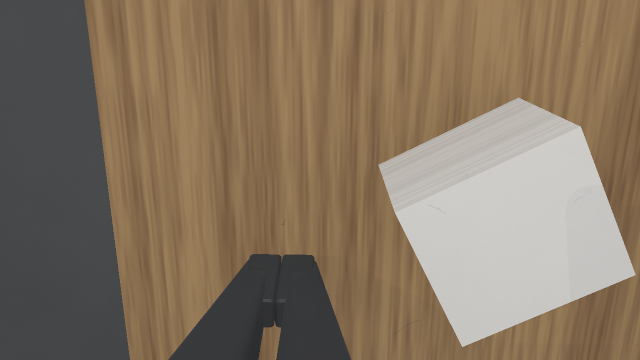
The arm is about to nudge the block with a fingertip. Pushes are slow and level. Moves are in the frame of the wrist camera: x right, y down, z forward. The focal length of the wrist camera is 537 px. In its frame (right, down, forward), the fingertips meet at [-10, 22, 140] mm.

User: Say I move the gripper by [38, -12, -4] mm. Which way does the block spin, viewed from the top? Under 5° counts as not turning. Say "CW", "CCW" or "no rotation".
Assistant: no rotation
